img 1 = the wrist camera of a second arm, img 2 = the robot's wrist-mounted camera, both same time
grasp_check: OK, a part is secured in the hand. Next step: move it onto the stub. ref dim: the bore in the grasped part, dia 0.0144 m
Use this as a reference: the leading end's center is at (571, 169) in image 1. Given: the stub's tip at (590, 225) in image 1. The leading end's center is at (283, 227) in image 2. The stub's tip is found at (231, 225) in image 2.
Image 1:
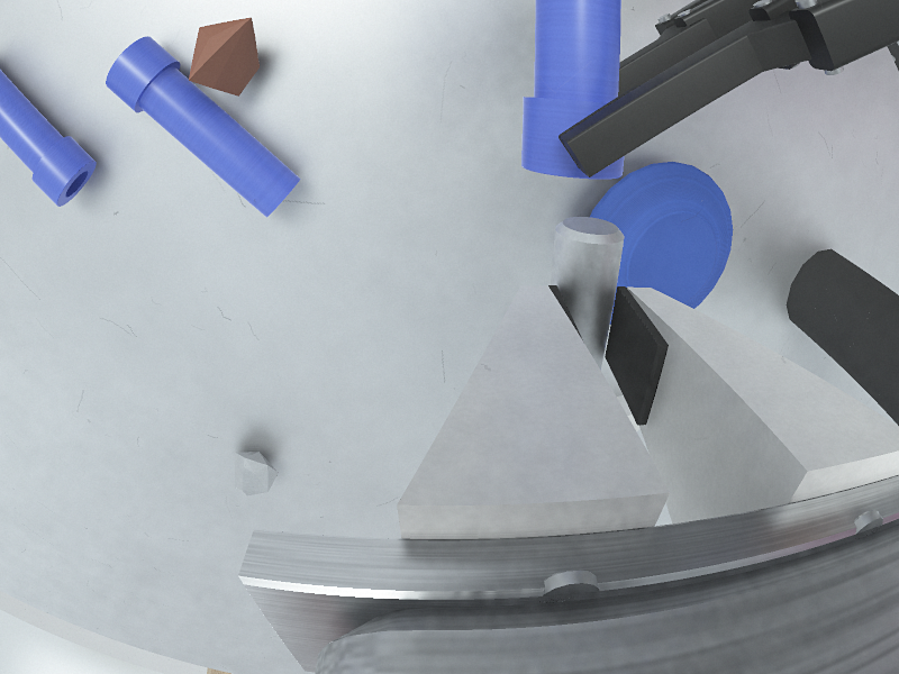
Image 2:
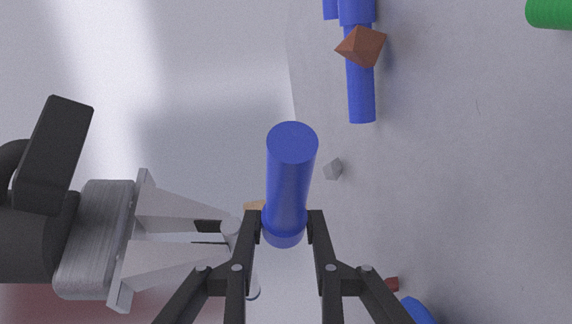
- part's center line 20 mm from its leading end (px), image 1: (576, 90)
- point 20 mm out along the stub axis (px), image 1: (600, 120)
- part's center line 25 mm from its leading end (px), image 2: (285, 209)
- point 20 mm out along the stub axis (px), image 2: (226, 211)
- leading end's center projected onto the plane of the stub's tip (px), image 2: (283, 230)
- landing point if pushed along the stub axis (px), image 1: (570, 186)
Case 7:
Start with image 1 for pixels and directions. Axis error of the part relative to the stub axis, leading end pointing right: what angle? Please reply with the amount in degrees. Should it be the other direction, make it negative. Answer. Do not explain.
+0.4
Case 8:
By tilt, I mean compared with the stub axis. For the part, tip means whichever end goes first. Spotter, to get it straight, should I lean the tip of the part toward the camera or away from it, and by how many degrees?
Away from the camera, 2.4°
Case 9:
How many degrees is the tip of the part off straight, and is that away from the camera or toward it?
2.4°, toward the camera
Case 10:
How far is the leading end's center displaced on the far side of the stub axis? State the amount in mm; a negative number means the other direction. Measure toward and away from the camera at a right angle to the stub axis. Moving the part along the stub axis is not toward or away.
+30.7
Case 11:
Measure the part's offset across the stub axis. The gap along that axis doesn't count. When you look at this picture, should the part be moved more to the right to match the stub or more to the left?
right
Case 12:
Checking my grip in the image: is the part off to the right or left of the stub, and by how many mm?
Left, 5.1 mm
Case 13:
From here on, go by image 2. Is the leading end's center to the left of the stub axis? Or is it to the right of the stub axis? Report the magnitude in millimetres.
29.7 mm right
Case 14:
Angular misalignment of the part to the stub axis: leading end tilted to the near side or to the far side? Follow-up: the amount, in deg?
0.7 degrees to the far side
